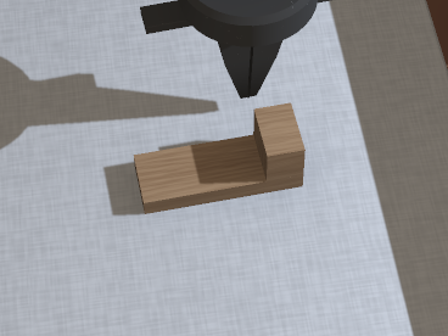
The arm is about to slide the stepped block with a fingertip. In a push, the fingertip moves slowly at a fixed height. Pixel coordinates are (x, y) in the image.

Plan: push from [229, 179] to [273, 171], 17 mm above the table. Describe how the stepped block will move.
It slides, and turns counterclockwise by about 10° (seen from above).
